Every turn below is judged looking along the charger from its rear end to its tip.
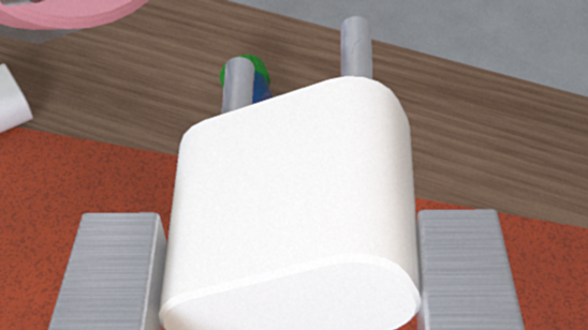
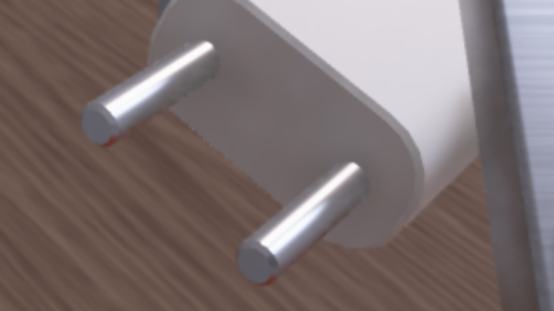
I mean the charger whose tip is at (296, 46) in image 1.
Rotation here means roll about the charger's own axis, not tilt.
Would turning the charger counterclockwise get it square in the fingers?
No
